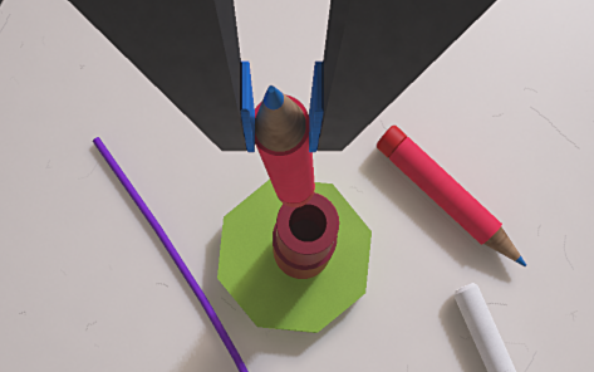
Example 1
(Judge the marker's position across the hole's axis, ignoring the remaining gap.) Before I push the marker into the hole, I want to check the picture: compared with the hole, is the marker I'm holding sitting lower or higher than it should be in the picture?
higher
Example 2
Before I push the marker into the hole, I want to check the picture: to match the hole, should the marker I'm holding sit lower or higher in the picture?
lower
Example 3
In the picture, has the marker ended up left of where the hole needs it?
Yes
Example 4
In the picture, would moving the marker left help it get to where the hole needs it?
No
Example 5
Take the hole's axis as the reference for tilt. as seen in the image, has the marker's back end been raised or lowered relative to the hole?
it's been lowered.
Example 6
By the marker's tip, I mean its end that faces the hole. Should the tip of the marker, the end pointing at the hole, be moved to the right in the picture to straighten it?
No
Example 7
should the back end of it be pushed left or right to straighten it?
right
